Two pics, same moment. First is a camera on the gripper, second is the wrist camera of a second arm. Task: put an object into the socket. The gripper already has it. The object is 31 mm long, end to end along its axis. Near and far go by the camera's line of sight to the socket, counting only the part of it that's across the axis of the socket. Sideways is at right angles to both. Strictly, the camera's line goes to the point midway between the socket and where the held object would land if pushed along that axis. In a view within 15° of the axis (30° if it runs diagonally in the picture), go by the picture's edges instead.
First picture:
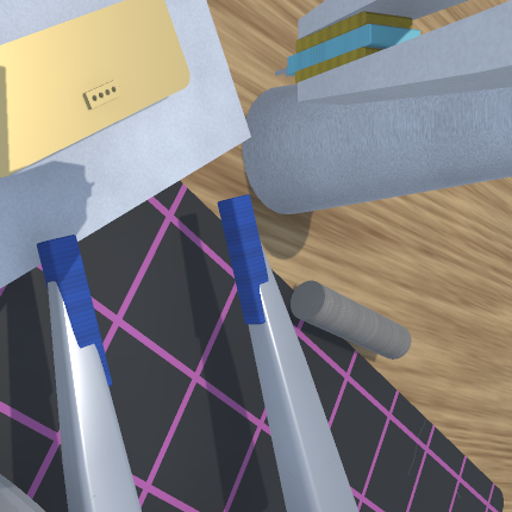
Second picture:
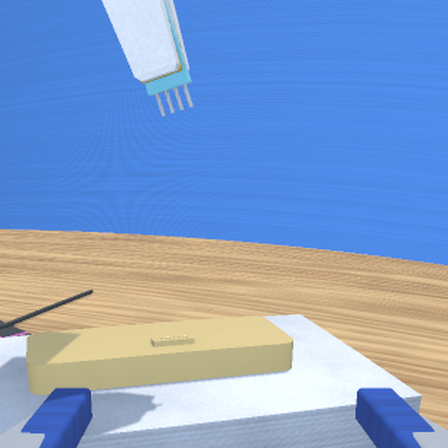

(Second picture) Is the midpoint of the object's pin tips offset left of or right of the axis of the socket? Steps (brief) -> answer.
Tip at (177, 111), socket at (172, 337)
Gap along the axis ≈ 64.4 mm
Pushed straight in, it lands at (178, 346)
Its miss has a component of 6.1 px right
Scale that way ≈ 3.47 px/mm
Offset = 6.1 / 3.47 = 1.8 mm
Answer: Right
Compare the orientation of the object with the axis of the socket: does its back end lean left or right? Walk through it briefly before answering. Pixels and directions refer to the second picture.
Tip at (177, 111)
10 mm back along its center line: (166, 76)
If it were straight, that would be at (177, 74)
The difference has a component of 11.4 px left
At about 3.89 px/mm, that's 11.4 / 3.89 = 2.9 mm
Its back end leans asin(2.9 / 10) = 17° that way, so its tip points right
Answer: Left
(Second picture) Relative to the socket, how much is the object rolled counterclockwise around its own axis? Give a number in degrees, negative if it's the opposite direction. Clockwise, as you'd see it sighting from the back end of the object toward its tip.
-26
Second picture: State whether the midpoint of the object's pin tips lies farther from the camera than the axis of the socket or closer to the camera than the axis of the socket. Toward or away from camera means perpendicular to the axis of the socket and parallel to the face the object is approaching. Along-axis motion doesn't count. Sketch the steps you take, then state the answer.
The second picture: tip at (177, 111), socket at (172, 337)
The first picture: tip at (291, 75), socket at (104, 93)
Let g be the gap along the axis, d the offset away from the second picture's camera, and s the offset to the right in the second picture
s ≈ 1.8 mm
In the second picture it looks 58.7 mm out along the axis: 0.95 g + 0.31 d = 58.7
In the first picture it looks 8.6 mm across the axis (down is positive): -0.99 d + 0.14 s = 8.6
Solving: g = 64.5 mm, d = -8.4 mm
Answer: Closer
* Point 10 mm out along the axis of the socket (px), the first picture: (125, 86)
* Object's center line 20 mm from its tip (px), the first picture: (353, 52)
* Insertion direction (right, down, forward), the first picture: [-0.62, -0.02, 0.78]
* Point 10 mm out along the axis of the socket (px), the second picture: (172, 304)
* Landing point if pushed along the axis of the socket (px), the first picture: (115, 122)
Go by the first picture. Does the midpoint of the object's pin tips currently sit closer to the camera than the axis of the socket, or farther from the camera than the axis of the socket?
Farther
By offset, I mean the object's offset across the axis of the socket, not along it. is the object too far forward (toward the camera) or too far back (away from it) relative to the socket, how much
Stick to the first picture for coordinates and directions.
too far back, 0.9 mm
